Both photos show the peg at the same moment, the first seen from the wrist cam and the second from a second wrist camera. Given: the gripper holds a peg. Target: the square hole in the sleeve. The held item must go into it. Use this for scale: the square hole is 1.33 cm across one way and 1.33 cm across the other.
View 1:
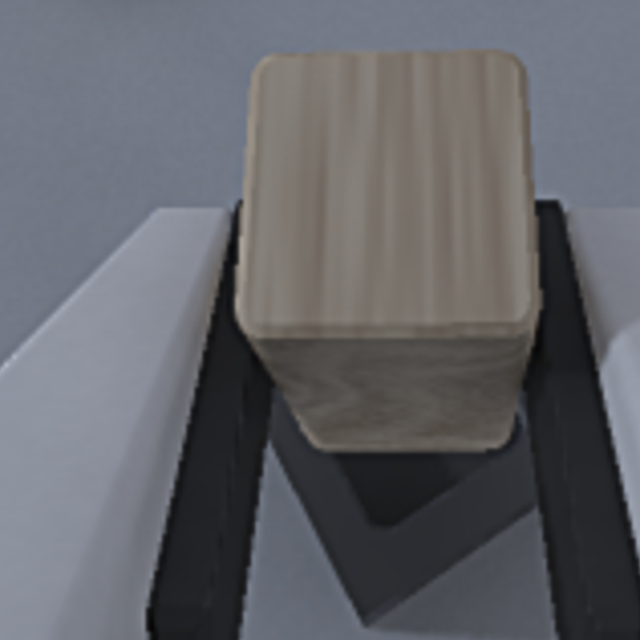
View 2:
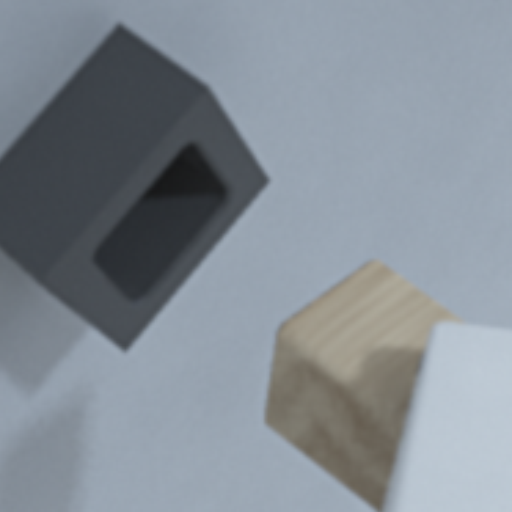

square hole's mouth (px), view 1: [409, 401]
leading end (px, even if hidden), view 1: [408, 342]
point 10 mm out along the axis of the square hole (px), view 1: [409, 371]
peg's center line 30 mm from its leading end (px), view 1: [389, 192]
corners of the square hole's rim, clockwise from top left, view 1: [290, 370], [436, 279], [530, 432], [378, 536]
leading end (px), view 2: [318, 339]
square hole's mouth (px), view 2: [165, 226]
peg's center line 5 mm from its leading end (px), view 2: [362, 372]
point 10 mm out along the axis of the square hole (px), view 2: [249, 289]
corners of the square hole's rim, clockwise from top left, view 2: [192, 138], [234, 196], [139, 308], [89, 258]
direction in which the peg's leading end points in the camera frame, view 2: [-0.77, -0.54, 0.35]
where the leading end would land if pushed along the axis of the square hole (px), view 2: [166, 225]
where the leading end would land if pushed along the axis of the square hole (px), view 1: [408, 399]

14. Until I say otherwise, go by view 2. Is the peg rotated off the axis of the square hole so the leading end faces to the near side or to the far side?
far side

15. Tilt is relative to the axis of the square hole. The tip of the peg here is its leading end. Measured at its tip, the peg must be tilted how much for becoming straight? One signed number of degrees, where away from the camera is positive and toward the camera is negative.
-2°

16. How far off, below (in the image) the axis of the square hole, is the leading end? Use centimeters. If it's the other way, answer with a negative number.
-0.01

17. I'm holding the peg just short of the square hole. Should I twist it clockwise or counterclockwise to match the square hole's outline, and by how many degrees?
Counterclockwise, 31 degrees.
